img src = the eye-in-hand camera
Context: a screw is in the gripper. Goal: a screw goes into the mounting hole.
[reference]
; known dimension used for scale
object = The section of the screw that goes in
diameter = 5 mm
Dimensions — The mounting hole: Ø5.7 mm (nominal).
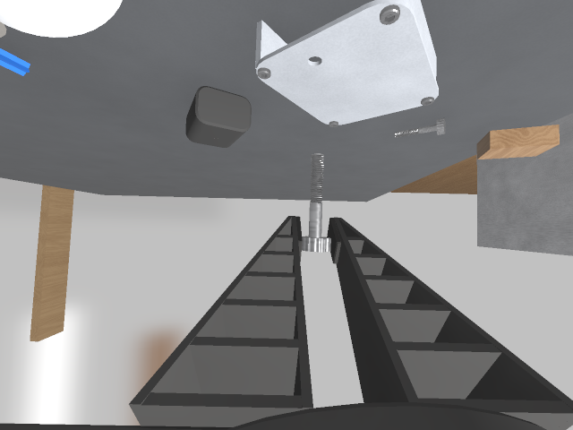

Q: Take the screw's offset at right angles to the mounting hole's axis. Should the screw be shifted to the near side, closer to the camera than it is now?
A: No
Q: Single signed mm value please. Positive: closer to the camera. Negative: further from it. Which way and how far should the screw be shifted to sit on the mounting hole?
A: -1.7
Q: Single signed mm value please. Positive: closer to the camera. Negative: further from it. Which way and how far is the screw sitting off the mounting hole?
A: 1.7
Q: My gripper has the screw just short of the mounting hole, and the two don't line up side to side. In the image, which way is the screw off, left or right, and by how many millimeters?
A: Right, 2.1 mm
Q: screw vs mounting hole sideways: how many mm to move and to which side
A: 2.1 mm, left
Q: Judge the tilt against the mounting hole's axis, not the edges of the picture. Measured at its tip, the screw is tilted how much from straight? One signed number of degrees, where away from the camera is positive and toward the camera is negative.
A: -2°
